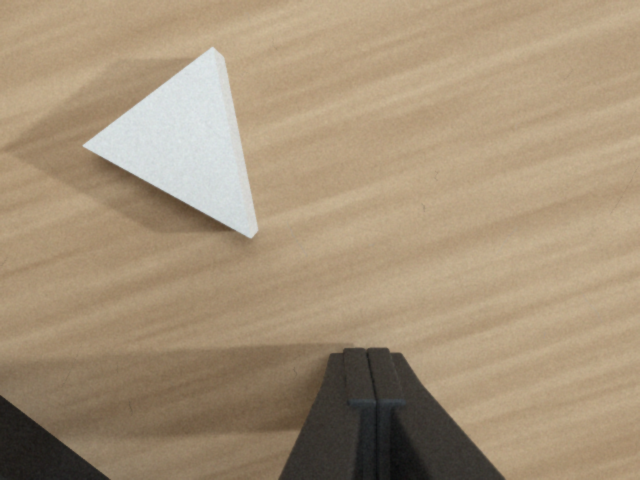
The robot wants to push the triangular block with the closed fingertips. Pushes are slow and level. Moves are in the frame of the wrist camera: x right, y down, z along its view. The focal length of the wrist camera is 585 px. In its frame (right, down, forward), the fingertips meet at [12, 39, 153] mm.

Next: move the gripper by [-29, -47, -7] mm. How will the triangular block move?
It slides along with almost no turn.

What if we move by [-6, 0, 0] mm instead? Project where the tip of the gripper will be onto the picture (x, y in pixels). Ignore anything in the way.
[343, 390]
